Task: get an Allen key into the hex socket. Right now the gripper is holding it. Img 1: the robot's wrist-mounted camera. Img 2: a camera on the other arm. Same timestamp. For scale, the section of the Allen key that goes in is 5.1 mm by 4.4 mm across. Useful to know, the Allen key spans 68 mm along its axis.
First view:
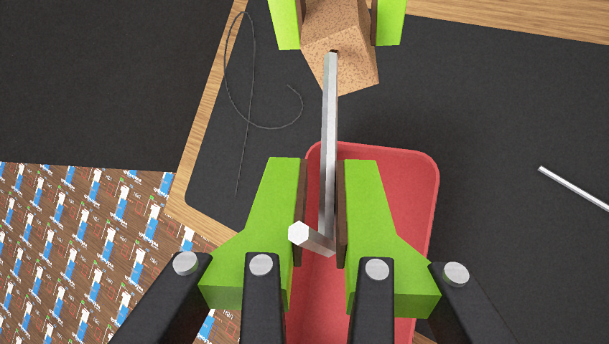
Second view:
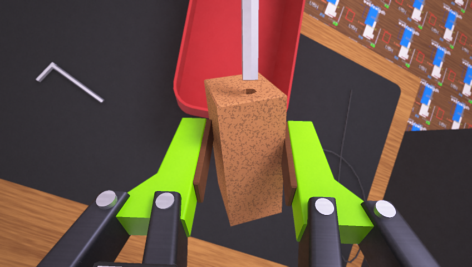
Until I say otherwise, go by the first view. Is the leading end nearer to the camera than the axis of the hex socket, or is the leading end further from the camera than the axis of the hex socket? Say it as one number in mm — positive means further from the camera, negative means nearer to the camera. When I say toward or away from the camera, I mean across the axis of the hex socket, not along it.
-3
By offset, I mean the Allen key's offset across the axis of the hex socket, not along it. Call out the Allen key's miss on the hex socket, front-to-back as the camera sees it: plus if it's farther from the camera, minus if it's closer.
-3 mm
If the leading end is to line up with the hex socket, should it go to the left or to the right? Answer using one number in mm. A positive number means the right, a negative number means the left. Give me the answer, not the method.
1
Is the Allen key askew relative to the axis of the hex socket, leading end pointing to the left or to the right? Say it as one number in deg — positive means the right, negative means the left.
1
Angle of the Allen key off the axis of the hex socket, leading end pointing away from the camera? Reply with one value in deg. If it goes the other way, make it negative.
-15
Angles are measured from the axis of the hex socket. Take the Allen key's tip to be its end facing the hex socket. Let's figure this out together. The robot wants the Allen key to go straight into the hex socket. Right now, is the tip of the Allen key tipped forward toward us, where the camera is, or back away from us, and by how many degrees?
Forward toward us, 15 degrees.
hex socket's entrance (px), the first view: (333, 55)
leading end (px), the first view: (331, 56)
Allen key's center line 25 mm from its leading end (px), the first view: (329, 119)
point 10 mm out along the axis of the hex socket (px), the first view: (333, 72)
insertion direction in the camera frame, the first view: [0.04, -0.81, 0.59]
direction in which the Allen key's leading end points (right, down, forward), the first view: [0.04, -0.94, 0.35]
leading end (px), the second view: (249, 80)
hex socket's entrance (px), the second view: (248, 91)
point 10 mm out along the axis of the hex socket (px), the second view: (247, 60)
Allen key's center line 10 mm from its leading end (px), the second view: (249, 45)
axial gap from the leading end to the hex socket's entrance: 5 mm
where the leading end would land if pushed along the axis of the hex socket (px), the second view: (250, 94)
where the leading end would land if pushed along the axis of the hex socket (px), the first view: (331, 48)
